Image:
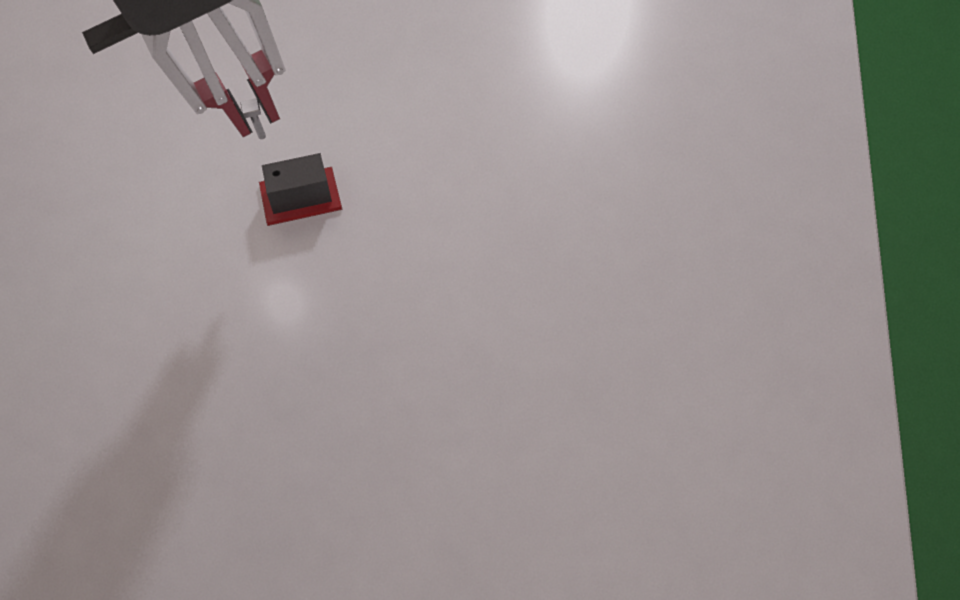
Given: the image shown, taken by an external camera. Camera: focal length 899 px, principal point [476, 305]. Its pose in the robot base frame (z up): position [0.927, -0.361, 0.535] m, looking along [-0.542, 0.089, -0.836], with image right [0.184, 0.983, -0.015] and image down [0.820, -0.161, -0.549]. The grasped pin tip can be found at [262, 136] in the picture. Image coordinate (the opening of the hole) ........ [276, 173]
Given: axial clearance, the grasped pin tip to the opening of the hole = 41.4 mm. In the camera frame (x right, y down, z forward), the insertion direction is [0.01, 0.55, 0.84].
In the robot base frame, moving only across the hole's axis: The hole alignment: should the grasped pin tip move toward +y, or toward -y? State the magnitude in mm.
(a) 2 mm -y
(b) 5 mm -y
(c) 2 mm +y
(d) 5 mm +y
c
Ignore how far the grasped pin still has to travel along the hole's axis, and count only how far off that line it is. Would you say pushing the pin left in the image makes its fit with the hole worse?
Yes
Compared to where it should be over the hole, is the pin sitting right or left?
left
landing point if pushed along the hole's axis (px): [274, 175]
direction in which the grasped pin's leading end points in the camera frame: [0.07, 0.51, 0.86]
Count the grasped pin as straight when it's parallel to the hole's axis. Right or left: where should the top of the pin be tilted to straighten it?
right
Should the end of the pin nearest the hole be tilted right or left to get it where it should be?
left
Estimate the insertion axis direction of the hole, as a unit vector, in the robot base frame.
[0.00, 0.00, -1.00]
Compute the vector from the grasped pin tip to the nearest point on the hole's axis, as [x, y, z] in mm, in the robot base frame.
[-1.8, 1.8, 0.0]
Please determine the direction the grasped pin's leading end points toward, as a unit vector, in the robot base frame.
[-0.04, 0.06, -1.00]
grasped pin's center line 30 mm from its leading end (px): [250, 107]
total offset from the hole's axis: 3 mm
